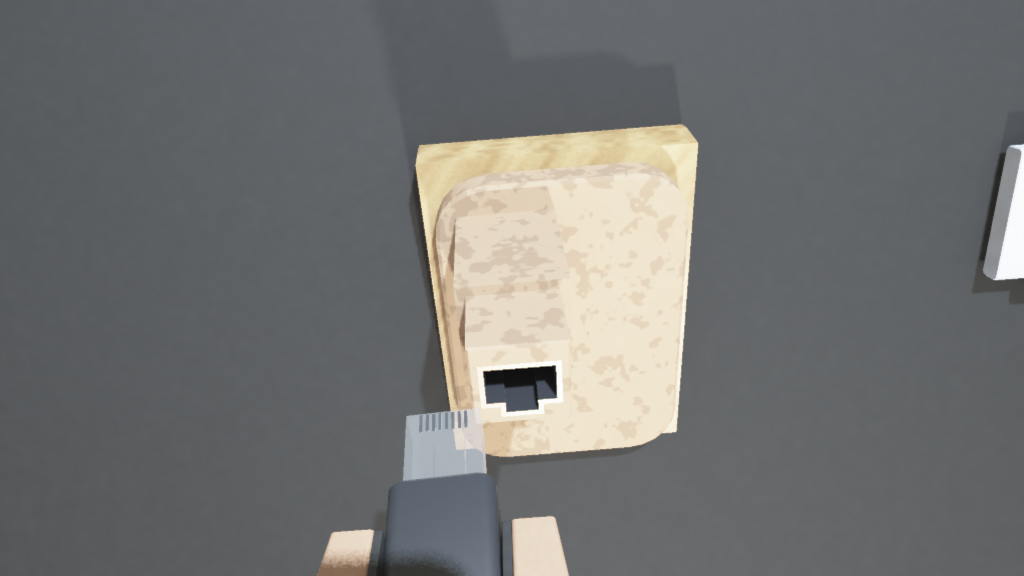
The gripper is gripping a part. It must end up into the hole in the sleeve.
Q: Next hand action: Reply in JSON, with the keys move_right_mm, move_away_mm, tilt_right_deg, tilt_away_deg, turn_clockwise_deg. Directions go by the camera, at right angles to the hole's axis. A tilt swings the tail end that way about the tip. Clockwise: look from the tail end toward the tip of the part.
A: {"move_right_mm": 12.4, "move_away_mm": -1.4, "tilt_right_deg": -2, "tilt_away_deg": -5, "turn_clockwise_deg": 1}
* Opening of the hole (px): [520, 384]
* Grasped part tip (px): [446, 425]
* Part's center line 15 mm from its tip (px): [446, 503]
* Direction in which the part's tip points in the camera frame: [-0.07, -0.59, 0.80]
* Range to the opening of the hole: 12.3 cm
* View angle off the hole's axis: 40 deg
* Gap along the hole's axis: 7.7 mm
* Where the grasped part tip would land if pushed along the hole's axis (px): [447, 393]
